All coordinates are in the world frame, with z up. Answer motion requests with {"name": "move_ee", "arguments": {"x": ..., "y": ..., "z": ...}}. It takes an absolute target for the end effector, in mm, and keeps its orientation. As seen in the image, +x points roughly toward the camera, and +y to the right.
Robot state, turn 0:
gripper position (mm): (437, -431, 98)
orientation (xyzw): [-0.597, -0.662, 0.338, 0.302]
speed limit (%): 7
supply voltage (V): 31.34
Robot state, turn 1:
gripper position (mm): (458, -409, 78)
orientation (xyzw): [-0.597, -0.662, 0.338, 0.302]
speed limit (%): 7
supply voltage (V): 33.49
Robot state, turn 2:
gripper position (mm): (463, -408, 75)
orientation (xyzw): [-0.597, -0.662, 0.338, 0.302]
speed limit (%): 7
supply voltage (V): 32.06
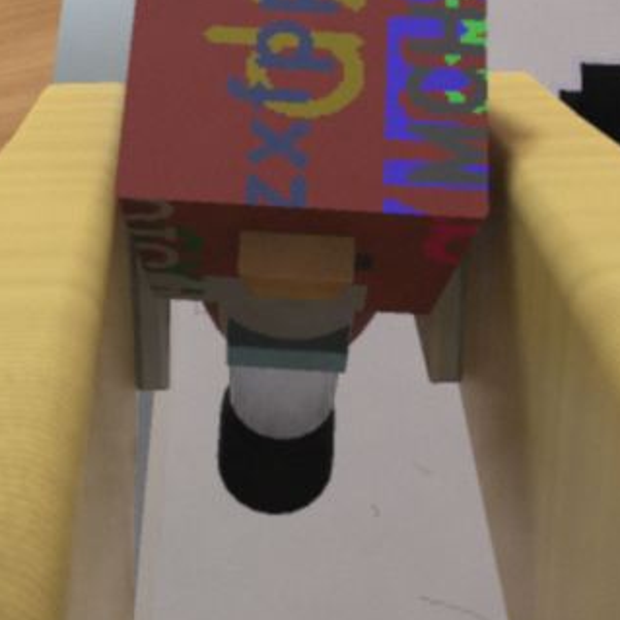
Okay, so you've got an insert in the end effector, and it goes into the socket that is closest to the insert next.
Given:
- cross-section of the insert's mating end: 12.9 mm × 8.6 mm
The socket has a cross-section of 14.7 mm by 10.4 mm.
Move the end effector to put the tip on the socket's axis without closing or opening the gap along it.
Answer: {"name": "move_ee", "arguments": {"x": 463, "y": -408, "z": 75}}
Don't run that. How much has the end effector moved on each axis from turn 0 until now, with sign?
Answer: (26, 23, -23)
